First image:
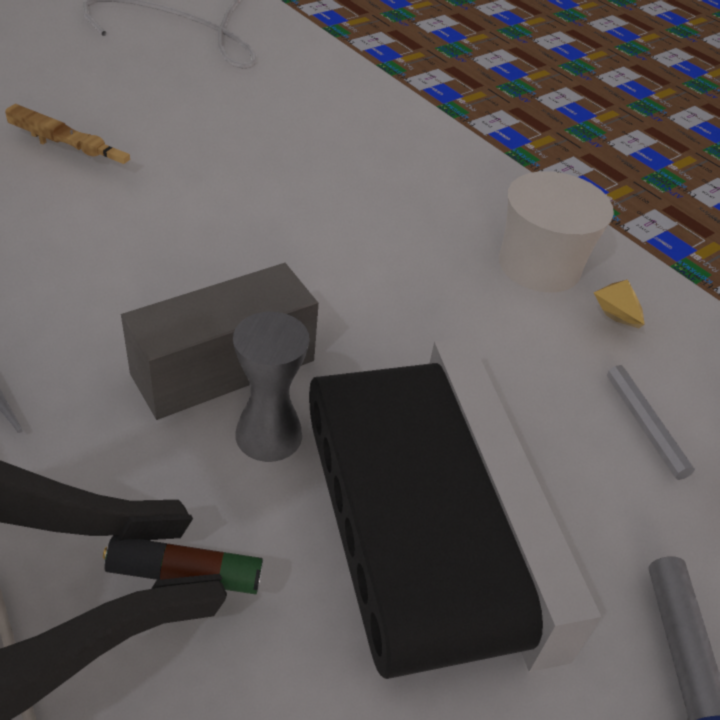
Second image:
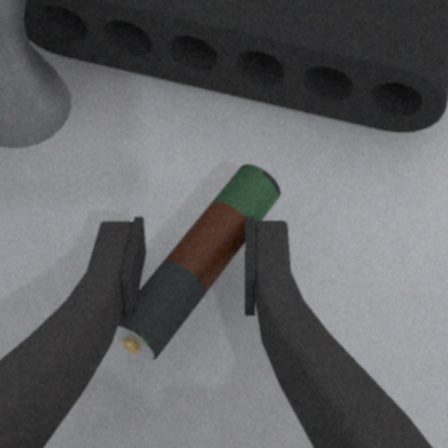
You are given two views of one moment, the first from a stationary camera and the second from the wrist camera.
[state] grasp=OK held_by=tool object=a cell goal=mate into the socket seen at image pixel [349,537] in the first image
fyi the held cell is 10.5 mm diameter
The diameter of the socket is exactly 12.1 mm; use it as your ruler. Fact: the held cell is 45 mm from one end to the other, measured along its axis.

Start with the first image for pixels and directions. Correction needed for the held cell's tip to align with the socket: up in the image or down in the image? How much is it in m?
0.0070 m up
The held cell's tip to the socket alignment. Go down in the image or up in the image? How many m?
0.0070 m up
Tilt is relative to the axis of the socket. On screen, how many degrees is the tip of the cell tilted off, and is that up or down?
18°, down
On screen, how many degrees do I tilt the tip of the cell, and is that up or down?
18°, up
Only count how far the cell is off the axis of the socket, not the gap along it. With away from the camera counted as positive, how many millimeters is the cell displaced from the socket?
-3.4 mm
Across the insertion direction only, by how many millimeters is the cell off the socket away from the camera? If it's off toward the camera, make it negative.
-3.4 mm
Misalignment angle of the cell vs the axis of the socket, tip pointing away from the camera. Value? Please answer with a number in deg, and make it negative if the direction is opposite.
-5
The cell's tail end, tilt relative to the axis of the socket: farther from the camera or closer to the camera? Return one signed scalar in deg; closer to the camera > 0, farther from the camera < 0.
-5
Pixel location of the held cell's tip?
(260, 576)
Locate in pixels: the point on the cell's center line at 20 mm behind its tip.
(192, 565)
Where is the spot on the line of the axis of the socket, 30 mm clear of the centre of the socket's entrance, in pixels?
(251, 553)
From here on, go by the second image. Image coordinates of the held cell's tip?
(260, 181)
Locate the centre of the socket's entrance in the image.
(260, 68)
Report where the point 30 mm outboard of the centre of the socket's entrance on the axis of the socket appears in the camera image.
(223, 177)
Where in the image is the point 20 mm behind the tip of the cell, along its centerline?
(206, 249)
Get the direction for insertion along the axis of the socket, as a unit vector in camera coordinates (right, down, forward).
[0.24, -0.83, 0.50]
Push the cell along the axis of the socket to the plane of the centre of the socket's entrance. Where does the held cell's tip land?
(292, 77)
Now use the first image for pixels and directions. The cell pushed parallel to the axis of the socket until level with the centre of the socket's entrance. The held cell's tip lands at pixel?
(355, 560)
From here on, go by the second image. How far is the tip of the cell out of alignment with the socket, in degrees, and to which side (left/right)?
18 degrees, right
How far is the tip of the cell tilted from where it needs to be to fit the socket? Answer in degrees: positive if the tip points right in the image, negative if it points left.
+18°
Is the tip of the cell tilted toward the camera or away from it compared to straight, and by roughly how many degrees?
Away from the camera, 2°
